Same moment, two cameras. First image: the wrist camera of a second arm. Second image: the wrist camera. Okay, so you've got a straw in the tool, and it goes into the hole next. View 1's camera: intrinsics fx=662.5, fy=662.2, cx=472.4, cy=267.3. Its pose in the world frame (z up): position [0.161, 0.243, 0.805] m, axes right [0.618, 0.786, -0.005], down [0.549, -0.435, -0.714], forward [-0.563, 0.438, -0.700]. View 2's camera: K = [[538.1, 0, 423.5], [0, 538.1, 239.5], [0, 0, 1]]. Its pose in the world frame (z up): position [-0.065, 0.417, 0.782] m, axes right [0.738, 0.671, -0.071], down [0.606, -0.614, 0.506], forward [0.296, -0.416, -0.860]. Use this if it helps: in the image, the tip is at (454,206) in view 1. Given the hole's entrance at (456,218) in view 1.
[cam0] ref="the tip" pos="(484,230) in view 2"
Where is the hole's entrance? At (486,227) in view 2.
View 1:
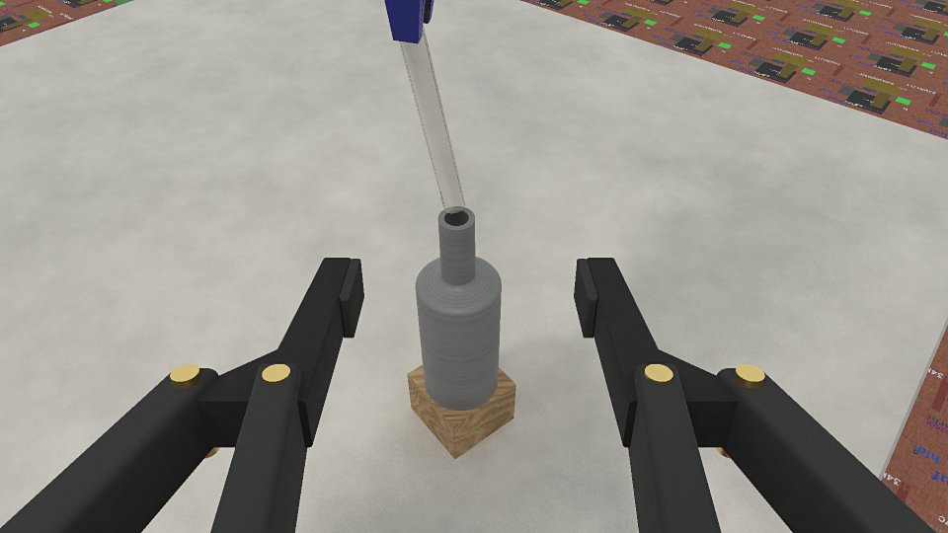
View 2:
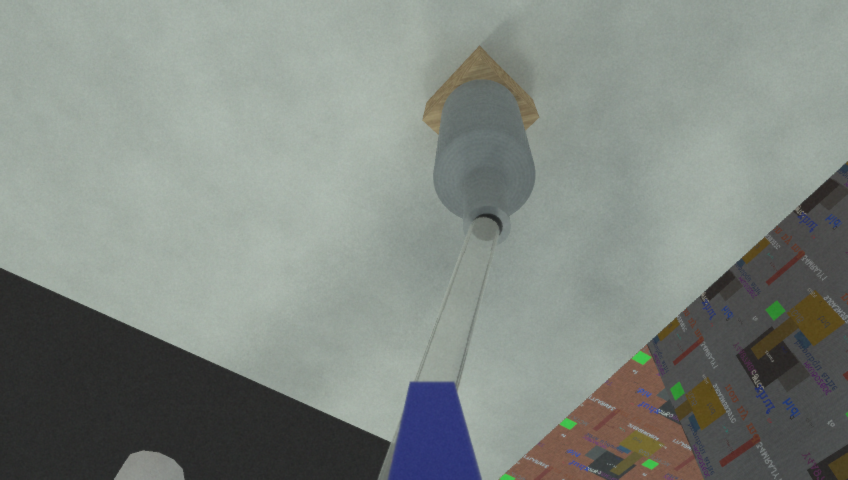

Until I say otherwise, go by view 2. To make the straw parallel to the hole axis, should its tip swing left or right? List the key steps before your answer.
Tip at (484,230)
50 mm back along its center line: (450,337)
If it were straight, that would be at (490,340)
The difference has a component of 39.0 px left
At about 4.47 px/mm, that's 39.0 / 4.47 = 8.7 mm
Its rear end leans asin(8.7 / 50) = 10° that way, so its tip points right
=> Left

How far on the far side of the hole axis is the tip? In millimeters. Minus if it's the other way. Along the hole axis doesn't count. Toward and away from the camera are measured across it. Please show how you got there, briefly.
View 2: tip at (484,230), hole at (486,227)
View 1: tip at (454,206), hole at (456,218)
Let g be the gap along the axis, d the offset away from view 2's camera, and s the offset to the right in view 2
s ≈ -0.8 mm
In view 2 it looks 1.0 mm out along the axis: 0.49 g + 0.87 d = 1.0
In view 1 it looks 4.7 mm out along the axis: 0.76 g - 0.64 d - 0.06 s = 4.7
Solving: g = 4.8 mm, d = -1.6 mm
=> -1.6

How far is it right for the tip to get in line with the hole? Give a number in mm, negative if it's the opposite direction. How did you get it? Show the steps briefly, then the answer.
Tip at (484,230), hole at (486,227)
Gap along the axis ≈ 4.8 mm
Pushed straight in, it lands at (483,223)
Its miss has a component of 2.7 px left
Scale that way ≈ 3.24 px/mm
Offset = 2.7 / 3.24 = 0.8 mm
=> 0.8
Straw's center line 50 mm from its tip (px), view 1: (426,93)
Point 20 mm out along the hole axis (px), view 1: (455,177)
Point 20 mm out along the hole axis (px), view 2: (488,261)
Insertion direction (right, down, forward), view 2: [0.07, -0.51, 0.86]
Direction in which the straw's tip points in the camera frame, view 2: [0.24, -0.50, 0.83]
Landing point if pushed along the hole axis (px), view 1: (454,215)
